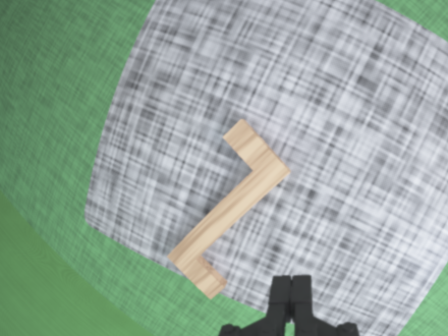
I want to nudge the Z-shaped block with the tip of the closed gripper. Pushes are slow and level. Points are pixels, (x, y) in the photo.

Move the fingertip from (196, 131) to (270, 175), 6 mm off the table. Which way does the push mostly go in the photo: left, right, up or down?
right

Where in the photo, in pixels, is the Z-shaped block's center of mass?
(223, 215)

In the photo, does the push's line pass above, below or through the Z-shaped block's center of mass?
Above it

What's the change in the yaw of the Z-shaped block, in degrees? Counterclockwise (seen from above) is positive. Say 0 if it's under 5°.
-23
